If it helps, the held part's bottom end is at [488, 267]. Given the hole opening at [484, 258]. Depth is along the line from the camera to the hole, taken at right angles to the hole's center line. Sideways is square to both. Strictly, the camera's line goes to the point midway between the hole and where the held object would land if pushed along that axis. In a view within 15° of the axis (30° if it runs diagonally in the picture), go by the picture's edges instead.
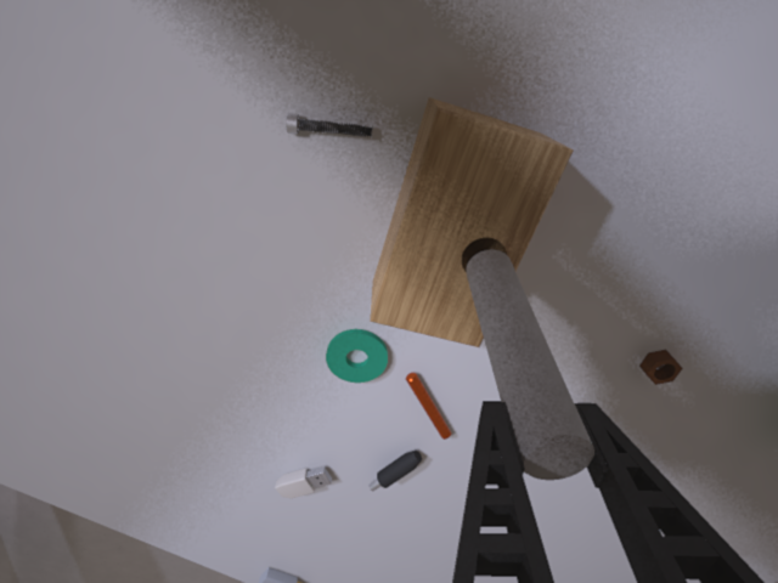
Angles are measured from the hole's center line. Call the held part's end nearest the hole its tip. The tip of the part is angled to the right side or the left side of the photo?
It is angled to the right side.

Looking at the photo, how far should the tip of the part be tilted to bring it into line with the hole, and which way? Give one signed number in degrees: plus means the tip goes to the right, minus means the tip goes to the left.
-3°

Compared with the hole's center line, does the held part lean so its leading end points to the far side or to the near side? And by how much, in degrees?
7° to the near side

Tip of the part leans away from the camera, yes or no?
No
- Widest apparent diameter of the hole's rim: 47 px
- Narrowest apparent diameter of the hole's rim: 40 px
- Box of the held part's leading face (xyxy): [468, 250, 508, 284]
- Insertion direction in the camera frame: [0.00, -0.48, 0.88]
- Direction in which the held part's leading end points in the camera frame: [-0.01, -0.58, 0.81]
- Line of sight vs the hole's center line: 27°
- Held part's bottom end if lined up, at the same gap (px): [488, 268]
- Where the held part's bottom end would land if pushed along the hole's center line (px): [483, 258]
